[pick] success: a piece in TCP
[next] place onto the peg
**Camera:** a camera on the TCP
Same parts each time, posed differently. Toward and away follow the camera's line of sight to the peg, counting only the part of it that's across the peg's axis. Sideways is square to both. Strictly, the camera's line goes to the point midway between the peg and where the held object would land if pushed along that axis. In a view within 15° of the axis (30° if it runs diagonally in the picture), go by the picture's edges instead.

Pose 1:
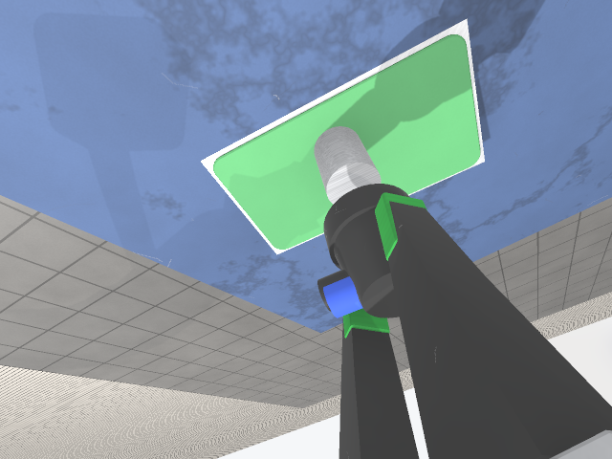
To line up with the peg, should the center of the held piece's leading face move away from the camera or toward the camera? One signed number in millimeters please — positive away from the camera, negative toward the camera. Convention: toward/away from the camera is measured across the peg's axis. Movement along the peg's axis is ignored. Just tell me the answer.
0.0

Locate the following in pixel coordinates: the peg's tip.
(353, 187)

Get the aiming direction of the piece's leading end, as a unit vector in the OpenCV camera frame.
[-0.14, -0.65, 0.74]

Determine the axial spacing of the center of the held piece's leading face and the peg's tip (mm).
23.8 mm

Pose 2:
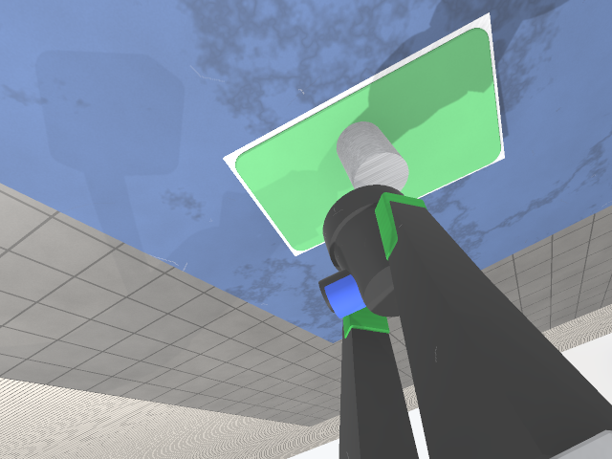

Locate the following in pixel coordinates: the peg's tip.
(381, 178)

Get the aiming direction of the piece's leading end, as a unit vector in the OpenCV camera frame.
[-0.16, -0.57, 0.81]

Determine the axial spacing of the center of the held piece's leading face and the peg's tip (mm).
22.9 mm

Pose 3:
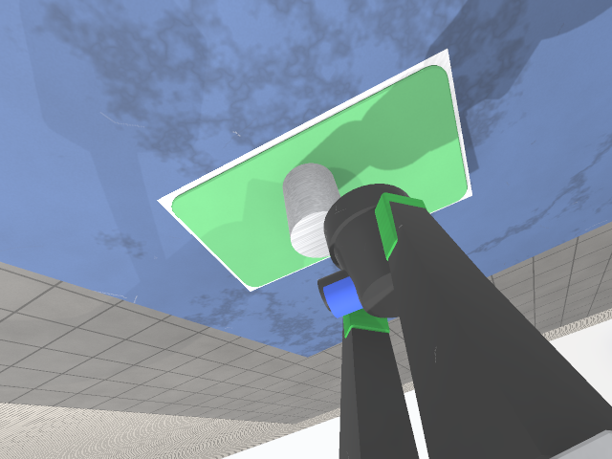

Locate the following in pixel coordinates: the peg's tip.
(321, 235)

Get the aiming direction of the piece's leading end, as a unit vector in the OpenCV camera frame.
[-0.14, -0.65, 0.74]

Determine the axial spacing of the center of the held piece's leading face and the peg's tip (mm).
0.1 mm

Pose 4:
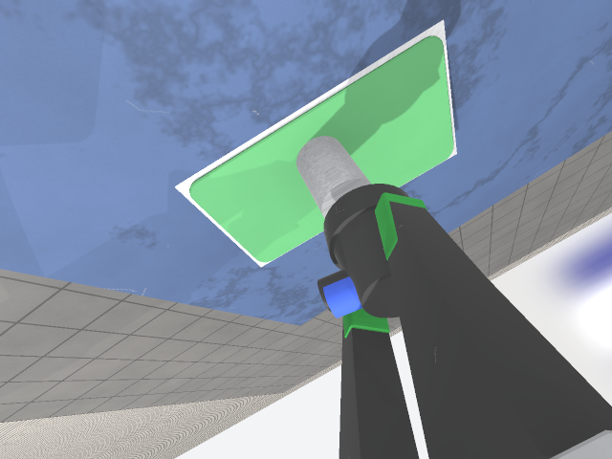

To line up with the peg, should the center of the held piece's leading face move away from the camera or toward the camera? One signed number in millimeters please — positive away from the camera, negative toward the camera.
2.7

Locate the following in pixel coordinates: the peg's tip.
(348, 202)

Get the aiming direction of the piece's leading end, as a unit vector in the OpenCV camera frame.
[-0.14, -0.65, 0.74]

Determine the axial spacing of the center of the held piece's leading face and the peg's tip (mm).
16.5 mm
